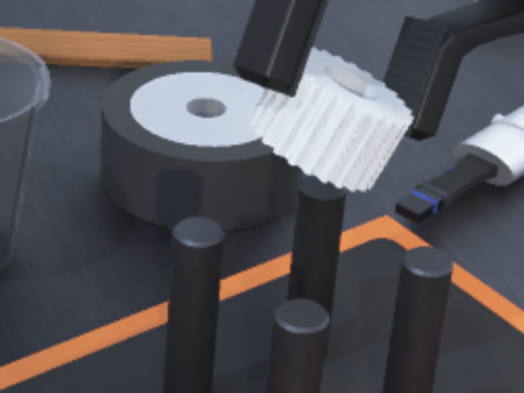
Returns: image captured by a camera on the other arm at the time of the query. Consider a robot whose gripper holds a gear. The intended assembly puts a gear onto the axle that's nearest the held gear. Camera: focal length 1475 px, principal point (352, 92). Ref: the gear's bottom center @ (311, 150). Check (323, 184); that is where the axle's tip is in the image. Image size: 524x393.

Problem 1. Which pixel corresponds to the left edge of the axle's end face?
(302, 181)
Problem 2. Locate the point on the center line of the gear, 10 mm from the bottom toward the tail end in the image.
(337, 106)
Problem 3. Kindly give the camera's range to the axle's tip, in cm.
28.6 cm
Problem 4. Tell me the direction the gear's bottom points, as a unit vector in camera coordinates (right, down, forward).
[-0.49, 0.83, 0.27]
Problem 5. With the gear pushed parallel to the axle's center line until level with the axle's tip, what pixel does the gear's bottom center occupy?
(307, 187)
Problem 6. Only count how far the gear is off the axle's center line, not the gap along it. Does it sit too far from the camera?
No.
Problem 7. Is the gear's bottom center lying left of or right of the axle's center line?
Left
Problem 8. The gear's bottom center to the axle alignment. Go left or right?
Right
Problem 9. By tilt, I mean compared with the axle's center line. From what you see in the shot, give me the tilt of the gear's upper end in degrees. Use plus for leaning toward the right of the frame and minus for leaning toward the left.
23°
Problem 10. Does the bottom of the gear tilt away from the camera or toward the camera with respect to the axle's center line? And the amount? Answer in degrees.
11° toward
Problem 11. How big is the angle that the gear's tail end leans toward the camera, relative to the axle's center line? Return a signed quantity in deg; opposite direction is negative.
-11
